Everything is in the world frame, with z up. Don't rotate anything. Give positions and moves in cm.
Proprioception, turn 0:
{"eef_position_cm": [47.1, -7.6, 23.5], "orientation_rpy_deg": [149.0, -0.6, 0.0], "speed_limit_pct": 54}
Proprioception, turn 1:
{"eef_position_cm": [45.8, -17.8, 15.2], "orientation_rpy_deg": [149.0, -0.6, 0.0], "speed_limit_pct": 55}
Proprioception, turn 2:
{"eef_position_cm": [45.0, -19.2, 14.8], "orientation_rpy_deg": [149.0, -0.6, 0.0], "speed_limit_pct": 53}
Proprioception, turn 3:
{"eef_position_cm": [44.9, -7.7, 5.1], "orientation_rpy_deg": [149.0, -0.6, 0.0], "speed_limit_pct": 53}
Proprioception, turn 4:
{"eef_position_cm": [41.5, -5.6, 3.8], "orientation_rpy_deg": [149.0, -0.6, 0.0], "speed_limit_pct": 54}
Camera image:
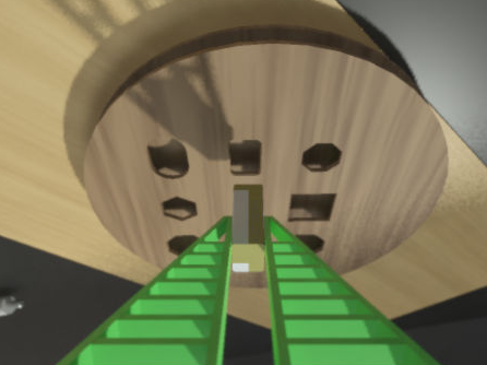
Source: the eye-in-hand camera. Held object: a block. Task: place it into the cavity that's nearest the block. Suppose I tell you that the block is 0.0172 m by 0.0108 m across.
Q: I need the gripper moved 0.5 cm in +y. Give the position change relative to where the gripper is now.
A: [0.0, 0.5, 0.0]
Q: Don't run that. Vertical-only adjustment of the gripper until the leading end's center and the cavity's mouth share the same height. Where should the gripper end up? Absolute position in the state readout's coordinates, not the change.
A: [41.5, -5.6, 2.1]
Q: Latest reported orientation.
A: [149.0, -0.6, 0.0]
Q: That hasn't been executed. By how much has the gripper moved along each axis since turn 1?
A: [-4.3, 12.2, -11.4]
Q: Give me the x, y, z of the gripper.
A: [41.5, -5.6, 3.8]
